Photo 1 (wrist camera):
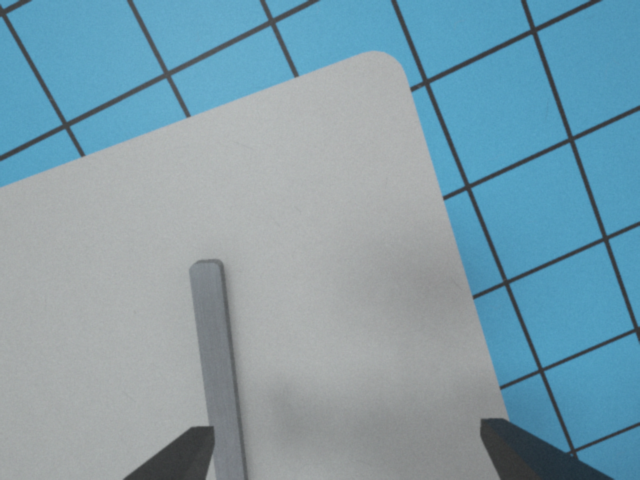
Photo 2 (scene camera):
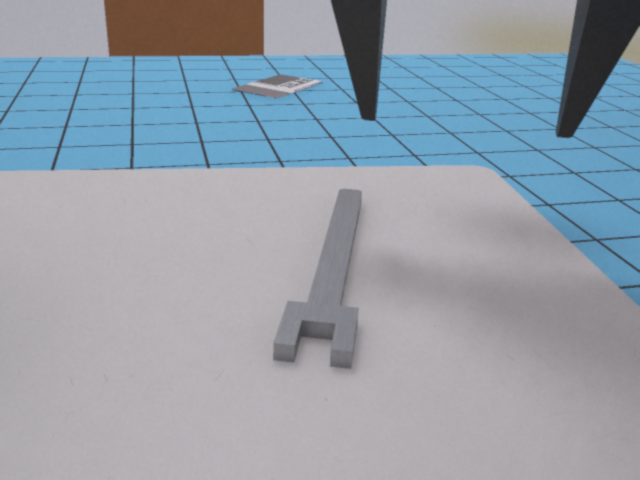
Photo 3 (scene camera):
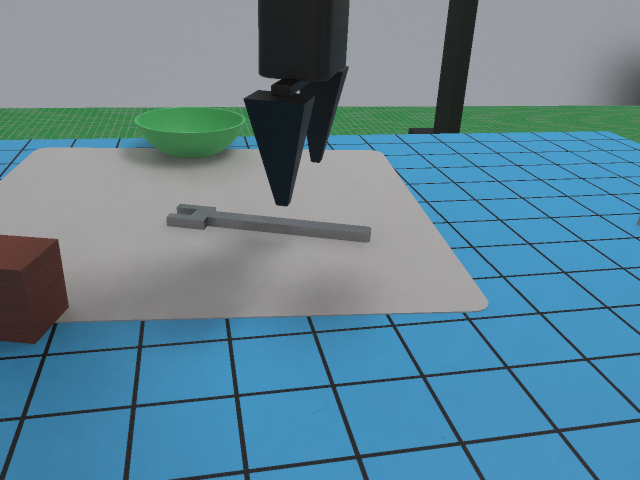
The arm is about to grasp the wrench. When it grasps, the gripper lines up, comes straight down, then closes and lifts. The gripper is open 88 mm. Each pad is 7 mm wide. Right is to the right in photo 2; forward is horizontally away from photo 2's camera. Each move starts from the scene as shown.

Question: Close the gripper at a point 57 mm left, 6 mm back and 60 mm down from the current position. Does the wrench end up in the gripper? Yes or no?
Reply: Yes

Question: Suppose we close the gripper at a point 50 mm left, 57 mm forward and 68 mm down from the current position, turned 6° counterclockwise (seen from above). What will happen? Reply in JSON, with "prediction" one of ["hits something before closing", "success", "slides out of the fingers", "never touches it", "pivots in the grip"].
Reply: {"prediction": "hits something before closing"}

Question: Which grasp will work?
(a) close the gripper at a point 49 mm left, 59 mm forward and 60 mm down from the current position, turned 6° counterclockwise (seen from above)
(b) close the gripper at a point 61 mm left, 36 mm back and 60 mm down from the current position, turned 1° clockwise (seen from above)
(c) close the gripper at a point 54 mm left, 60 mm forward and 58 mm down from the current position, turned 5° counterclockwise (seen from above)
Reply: (b)

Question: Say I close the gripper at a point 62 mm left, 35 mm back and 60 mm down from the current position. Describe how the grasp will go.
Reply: It's held firmly, and lifts cleanly.

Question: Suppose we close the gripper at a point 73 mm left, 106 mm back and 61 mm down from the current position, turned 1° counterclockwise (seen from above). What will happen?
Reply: It's held firmly, and lifts cleanly.
